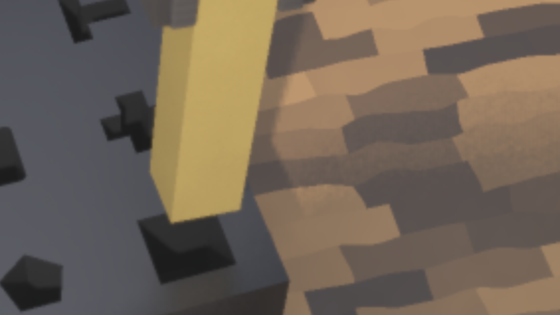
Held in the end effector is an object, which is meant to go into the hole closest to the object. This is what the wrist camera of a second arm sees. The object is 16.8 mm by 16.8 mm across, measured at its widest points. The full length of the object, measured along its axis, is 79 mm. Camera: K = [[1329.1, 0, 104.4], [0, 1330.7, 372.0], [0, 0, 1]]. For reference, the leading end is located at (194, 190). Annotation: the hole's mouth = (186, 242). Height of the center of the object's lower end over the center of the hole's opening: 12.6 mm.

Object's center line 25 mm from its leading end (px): (204, 112)
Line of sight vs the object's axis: 43°
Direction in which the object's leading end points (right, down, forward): [-0.04, 0.57, 0.82]
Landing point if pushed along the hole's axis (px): (192, 220)
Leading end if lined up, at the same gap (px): (187, 212)
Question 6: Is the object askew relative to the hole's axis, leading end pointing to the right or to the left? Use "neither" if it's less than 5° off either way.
neither
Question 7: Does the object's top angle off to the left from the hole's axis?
No
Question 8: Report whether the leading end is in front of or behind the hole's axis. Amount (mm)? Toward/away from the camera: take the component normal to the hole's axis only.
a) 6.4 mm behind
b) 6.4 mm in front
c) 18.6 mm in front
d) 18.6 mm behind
a
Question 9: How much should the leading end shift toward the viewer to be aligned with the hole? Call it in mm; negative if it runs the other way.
6.4
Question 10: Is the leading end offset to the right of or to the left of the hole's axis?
Right
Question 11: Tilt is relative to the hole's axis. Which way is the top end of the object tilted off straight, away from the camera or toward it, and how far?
Away from the camera, 8 degrees
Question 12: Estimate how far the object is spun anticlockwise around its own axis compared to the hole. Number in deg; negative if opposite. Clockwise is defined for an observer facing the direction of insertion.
-1
